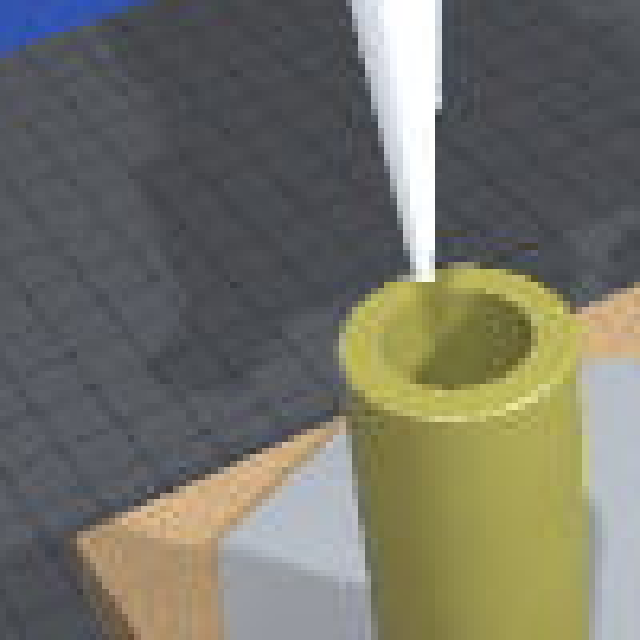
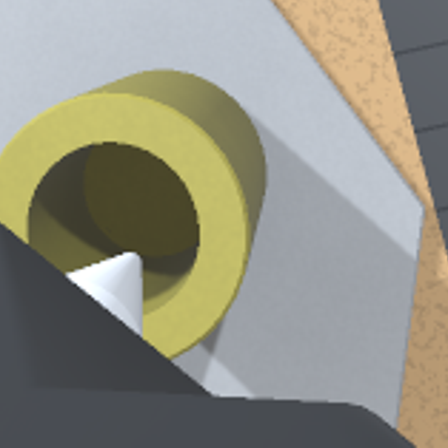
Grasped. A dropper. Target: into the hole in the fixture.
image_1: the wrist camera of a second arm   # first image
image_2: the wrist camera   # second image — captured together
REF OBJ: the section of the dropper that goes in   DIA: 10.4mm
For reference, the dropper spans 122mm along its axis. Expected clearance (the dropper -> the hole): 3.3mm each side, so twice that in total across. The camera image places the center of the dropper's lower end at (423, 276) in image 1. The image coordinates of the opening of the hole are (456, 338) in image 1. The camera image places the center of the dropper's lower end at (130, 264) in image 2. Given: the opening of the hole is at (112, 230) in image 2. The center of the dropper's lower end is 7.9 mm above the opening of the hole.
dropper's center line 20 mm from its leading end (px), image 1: (407, 120)
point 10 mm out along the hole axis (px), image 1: (450, 265)
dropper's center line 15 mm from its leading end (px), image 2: (112, 290)
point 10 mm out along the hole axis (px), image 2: (100, 244)
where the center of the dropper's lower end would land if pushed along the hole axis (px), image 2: (139, 252)
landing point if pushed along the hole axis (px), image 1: (428, 333)
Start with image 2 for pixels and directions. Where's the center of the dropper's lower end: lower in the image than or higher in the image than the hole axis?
lower
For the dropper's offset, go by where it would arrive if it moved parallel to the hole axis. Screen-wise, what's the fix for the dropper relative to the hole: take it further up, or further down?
Take it further up on the screen.
